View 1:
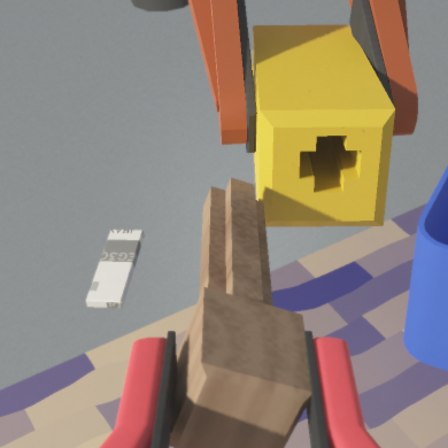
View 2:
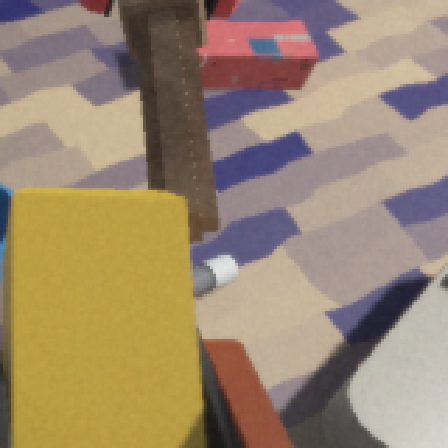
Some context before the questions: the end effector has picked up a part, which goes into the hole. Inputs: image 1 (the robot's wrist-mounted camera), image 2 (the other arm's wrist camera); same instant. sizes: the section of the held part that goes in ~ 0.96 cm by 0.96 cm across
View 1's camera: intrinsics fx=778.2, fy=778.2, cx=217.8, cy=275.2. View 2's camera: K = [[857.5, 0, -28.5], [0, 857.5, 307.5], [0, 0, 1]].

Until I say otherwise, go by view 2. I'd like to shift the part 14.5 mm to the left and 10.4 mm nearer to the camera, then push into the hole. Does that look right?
Not yet. Tilt the part's back end 2° nearer to the camera, pivoting on its tip. Turn it 20° anticlockwise, as seen from its back end. Then make that move, and guide it straight in.

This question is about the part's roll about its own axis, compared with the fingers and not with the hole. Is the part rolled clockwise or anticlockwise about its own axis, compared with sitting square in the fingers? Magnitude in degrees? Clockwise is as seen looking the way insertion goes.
clockwise, 20°
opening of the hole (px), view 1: (330, 164)
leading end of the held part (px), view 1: (233, 204)
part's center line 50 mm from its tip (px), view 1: (237, 398)
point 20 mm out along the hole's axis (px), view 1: (344, 216)
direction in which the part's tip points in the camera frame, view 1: [0.01, -0.54, 0.84]
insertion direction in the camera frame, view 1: [0.02, -0.51, 0.86]
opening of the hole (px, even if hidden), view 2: (83, 212)
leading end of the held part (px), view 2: (186, 228)
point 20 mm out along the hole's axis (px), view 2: (79, 92)
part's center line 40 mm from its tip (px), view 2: (163, 19)
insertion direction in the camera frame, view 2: [-0.02, 0.93, -0.36]
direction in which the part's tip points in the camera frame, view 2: [-0.01, 0.92, -0.40]
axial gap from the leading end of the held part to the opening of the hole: 1.3 mm
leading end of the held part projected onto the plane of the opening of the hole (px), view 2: (187, 237)
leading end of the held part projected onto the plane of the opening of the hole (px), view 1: (233, 201)
